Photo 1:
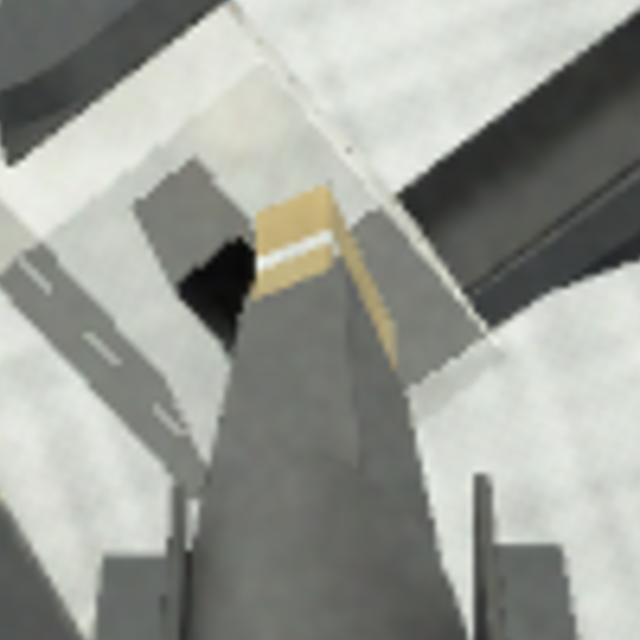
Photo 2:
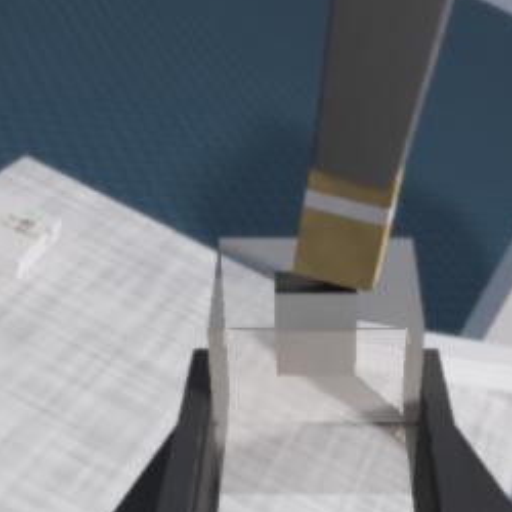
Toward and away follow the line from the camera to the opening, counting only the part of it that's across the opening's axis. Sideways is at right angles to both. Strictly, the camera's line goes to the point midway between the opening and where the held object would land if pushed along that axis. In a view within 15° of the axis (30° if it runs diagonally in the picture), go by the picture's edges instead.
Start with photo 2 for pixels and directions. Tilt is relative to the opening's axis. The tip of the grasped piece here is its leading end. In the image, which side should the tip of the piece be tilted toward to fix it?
Right
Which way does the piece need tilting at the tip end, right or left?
Right
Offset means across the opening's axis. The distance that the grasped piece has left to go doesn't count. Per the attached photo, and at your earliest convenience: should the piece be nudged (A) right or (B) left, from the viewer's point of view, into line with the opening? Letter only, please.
B
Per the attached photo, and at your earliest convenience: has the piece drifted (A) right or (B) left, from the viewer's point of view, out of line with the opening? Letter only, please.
A
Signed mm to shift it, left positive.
2.0 mm
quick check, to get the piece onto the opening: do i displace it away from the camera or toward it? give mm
away from the camera, 4.8 mm
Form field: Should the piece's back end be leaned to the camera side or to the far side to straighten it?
The back end should be leaned 9° to the camera side.
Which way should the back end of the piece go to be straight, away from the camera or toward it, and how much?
Toward the camera, 9 degrees.
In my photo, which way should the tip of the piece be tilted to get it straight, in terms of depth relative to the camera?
Away from the camera
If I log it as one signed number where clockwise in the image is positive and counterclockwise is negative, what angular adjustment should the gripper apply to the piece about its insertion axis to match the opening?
-14°
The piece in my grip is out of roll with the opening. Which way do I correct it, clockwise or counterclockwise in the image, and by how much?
Counterclockwise, by 14°.
